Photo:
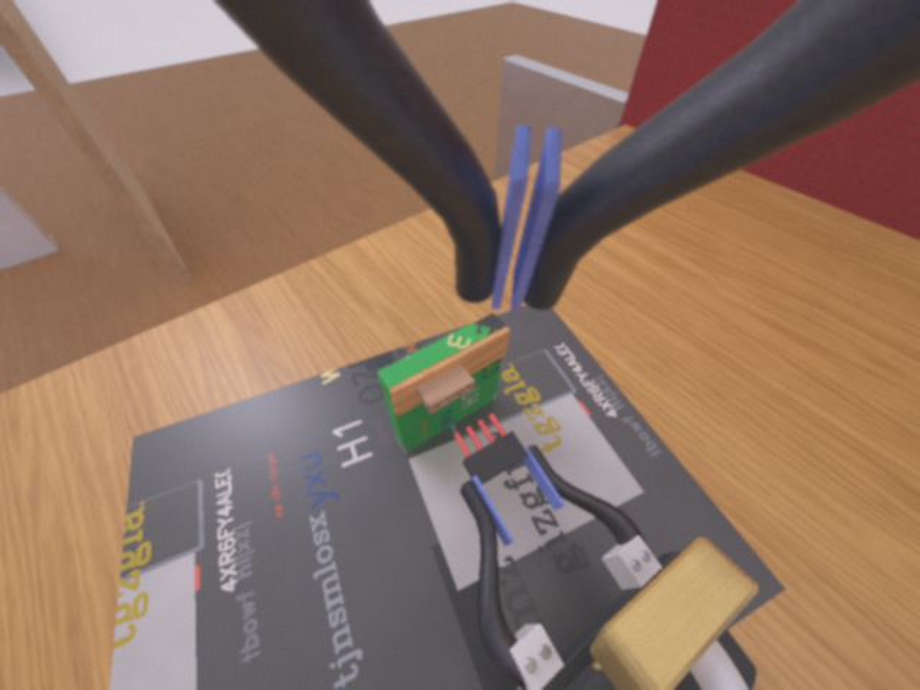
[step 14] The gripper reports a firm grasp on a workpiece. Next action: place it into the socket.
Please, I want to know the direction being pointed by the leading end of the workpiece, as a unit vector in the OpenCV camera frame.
[-0.51, -0.76, 0.41]
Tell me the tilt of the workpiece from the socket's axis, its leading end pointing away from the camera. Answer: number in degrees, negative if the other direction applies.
-8
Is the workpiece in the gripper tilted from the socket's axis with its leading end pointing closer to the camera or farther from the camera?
Closer
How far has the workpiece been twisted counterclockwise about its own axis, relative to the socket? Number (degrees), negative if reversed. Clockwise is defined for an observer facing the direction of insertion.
0
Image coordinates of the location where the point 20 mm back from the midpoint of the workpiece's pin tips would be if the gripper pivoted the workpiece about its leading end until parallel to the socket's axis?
[494, 451]
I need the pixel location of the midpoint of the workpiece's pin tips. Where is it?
[474, 424]
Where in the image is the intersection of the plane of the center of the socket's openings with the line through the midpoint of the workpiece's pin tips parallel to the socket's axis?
[452, 396]
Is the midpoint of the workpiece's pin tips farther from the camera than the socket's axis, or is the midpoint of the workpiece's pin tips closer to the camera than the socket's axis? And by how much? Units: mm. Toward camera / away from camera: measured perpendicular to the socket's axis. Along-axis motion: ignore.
0 mm
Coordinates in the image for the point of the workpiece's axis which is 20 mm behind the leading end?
[492, 454]
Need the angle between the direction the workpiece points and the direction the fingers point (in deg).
0
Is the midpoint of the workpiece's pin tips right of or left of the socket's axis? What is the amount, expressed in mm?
0 mm
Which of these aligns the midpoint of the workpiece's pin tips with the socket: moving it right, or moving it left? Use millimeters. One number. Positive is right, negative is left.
0
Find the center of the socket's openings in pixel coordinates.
[452, 396]
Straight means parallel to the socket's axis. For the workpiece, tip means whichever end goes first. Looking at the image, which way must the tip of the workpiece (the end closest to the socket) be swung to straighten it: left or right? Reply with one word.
left
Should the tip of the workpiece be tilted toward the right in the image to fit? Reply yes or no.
no
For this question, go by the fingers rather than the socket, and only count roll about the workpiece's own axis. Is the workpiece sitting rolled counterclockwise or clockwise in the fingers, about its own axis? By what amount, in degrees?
11 degrees counterclockwise
